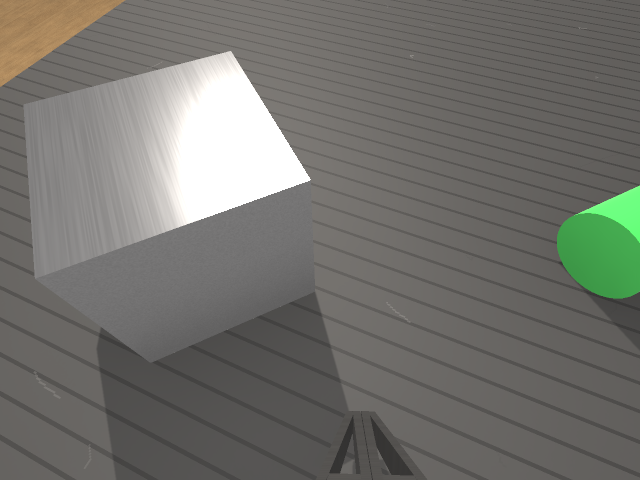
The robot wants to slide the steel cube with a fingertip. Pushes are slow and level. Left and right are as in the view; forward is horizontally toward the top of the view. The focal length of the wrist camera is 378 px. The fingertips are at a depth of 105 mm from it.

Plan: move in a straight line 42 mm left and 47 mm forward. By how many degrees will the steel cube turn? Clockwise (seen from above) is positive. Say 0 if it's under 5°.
0
